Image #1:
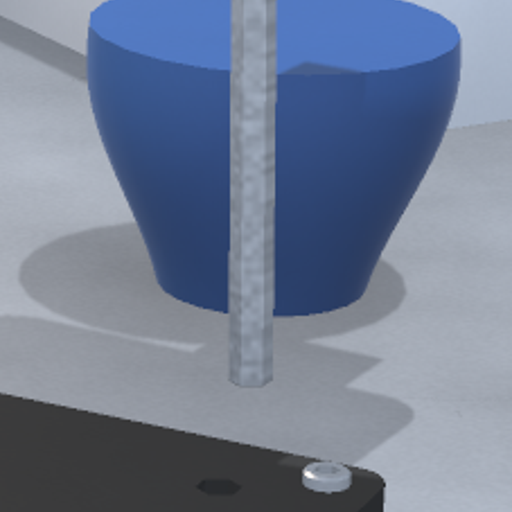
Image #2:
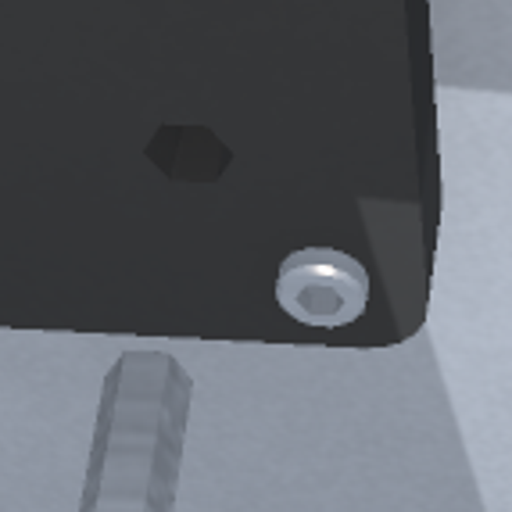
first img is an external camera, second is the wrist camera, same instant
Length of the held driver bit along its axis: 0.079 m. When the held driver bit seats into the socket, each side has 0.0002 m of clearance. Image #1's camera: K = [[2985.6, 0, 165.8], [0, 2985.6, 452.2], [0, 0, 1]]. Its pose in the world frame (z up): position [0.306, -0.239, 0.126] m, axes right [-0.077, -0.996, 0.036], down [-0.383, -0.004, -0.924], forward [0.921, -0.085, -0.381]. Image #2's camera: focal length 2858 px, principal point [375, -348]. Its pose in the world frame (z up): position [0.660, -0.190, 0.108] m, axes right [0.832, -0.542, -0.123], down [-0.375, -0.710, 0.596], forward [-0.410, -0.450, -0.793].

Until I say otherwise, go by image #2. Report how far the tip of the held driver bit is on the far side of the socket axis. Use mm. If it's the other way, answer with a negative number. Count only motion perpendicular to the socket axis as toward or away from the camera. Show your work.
Image #2: leading end at [149, 374], socket at [188, 153]
Image #1: leading end at [250, 382], socket at [218, 486]
Let g be the gap along the axis, d the offset away from image #2's camera, and s the offset to the right in image #2
s ≈ 0.6 mm
In image #2 it looks 10.8 mm out along the axis: 0.74 g + 0.67 d = 10.8
In image #1 it looks 10.5 mm out along the axis: 0.92 g - 0.24 d + 0.31 s = 10.5
Solving: g = 12.0 mm, d = 2.9 mm
Final answer: +2.9
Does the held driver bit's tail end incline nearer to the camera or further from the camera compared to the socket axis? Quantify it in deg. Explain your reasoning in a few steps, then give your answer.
If it were straight, the held driver bit would be seen about 52° from end-on
It's seen about 48° from end-on
Its tail end leans 52 - 48 = 4° nearer to the camera, so its leading end points further from the camera
Final answer: Nearer, 4°
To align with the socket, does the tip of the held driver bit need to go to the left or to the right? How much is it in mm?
Left, 0.6 mm
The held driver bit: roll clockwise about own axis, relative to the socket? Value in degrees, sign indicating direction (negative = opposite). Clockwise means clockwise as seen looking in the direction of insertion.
+4
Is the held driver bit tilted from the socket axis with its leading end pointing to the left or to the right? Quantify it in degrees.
Left, 2°
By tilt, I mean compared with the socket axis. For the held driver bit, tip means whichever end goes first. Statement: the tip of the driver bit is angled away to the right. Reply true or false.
false
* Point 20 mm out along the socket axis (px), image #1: [227, 300]
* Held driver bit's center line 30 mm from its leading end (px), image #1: [253, 82]
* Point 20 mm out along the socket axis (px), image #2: [112, 472]
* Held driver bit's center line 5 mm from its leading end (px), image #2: [135, 453]
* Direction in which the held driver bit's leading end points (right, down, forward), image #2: [0.06, -0.54, 0.84]
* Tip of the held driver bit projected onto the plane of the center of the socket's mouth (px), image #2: [192, 193]
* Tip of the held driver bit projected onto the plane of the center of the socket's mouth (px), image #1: [245, 493]
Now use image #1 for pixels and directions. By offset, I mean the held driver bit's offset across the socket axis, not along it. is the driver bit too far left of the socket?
no
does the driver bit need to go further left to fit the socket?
yes
